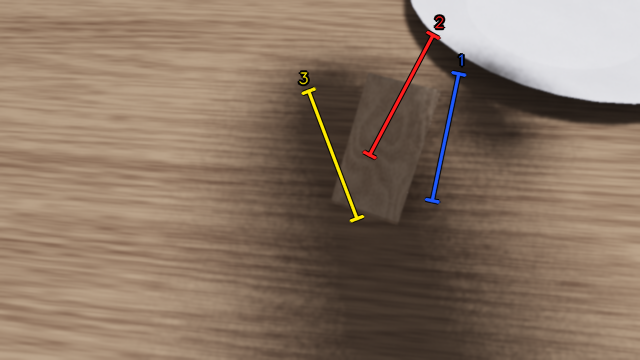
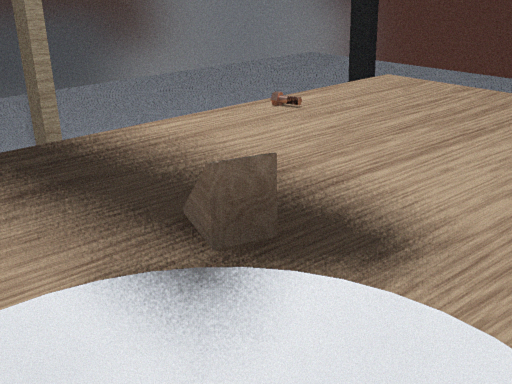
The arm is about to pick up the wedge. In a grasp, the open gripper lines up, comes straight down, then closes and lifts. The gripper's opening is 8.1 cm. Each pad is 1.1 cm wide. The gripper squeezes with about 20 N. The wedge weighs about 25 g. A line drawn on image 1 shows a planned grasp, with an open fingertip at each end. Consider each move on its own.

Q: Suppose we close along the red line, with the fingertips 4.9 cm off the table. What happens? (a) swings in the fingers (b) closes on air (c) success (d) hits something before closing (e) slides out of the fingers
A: b

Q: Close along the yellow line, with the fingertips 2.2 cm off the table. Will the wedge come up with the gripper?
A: No.

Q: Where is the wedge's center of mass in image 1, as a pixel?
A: [385, 147]
